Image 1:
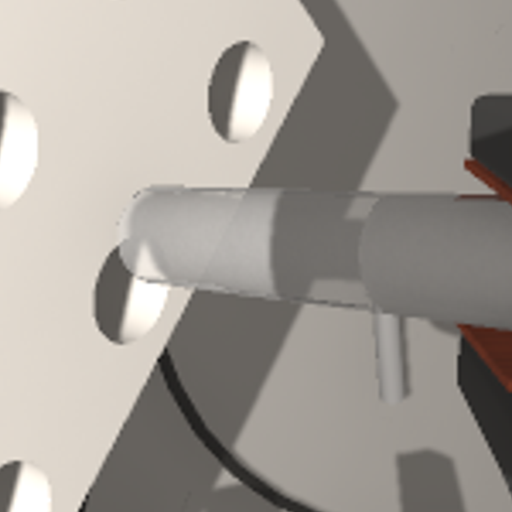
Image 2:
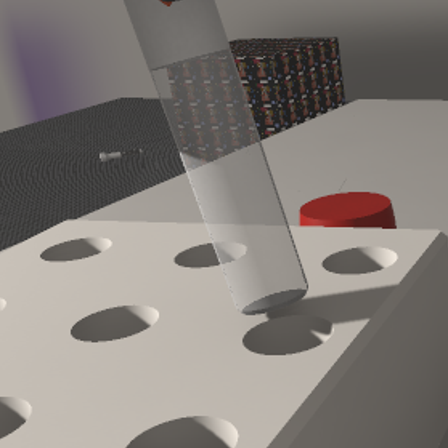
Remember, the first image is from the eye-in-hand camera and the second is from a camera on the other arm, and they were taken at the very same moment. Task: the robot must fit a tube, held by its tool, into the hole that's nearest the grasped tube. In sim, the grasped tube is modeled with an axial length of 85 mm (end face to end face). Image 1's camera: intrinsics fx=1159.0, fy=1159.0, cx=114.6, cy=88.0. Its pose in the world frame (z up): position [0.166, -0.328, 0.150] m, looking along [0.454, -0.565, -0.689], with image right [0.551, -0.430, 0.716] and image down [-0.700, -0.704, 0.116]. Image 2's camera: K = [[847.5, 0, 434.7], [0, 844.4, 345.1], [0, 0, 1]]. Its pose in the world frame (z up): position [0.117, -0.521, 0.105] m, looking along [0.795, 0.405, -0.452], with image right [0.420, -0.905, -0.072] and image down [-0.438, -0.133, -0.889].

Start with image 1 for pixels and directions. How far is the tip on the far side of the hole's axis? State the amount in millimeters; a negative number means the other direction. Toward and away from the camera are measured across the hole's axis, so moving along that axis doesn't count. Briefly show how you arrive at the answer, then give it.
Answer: Image 1: tip at [150, 234], hole at [132, 289]
Image 2: tip at [274, 301], hole at [288, 334]
Let g be the gap along the axis, d the offset away from image 1's camera, and s the offset downward in image 1
s ≈ -8.0 mm
In image 1 it looks 0.1 mm out along the axis: 0.76 g + 0.65 d + 0.02 s = 0.1
In image 2 it looks -1.5 mm across the axis (right is positive): 0.99 d - 0.17 s = -1.5
Solving: g = 2.8 mm, d = -2.9 mm
So: -2.9
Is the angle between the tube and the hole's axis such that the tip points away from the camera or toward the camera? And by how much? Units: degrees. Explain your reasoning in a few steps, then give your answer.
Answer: If it were straight, the tube would be seen about 50° from end-on
It's seen about 40° from end-on
Its tail end leans 50 - 40 = 10° toward the camera, so its tip points away from the camera
So: away, 10°
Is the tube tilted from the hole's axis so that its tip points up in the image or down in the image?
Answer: down
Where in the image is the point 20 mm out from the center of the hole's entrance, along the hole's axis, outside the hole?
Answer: [246, 326]
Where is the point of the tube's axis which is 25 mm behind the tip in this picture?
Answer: [284, 244]
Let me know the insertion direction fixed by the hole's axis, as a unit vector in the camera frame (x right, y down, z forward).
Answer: [-0.72, -0.12, 0.69]
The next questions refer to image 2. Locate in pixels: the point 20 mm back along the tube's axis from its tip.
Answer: [236, 192]
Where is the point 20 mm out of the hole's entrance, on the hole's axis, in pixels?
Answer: [269, 221]
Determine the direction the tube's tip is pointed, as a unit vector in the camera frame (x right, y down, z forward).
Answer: [0.25, 0.90, 0.34]
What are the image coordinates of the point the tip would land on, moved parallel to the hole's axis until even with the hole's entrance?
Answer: [276, 316]
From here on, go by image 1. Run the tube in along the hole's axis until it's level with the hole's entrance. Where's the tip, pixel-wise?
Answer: [135, 230]
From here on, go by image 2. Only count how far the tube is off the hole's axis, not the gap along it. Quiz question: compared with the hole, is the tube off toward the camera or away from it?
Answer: Away from it
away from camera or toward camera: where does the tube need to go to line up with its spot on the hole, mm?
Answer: toward camera, 8.4 mm
